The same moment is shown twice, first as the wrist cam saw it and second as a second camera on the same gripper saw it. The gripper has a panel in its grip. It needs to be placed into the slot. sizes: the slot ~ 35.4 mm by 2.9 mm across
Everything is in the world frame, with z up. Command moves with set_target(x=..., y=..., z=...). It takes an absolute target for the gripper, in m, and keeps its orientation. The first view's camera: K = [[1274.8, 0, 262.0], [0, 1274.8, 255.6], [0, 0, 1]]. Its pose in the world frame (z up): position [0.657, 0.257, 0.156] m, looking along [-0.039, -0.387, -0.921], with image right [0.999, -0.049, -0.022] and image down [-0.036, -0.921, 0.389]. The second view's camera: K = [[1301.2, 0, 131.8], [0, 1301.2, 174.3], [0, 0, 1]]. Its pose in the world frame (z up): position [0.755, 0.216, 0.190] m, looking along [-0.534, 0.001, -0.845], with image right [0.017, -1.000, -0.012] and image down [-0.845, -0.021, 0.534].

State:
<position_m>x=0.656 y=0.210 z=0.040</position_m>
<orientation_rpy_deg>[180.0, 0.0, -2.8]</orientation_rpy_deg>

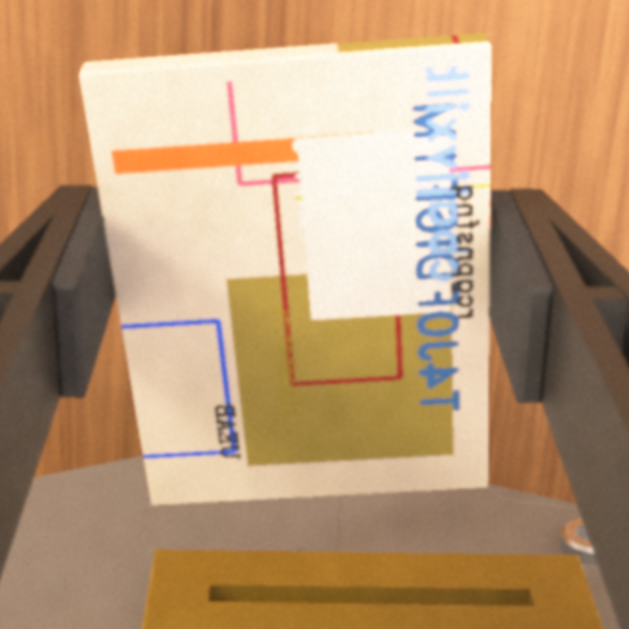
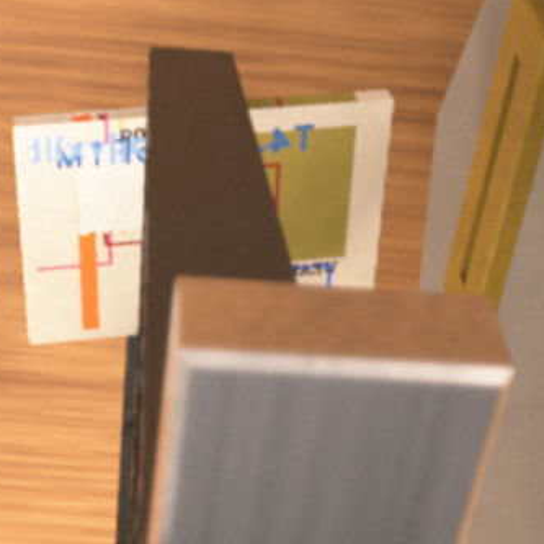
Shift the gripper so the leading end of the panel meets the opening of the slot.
set_target(x=0.661, y=0.196, z=0.040)

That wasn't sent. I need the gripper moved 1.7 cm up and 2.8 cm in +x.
set_target(x=0.684, y=0.210, z=0.057)
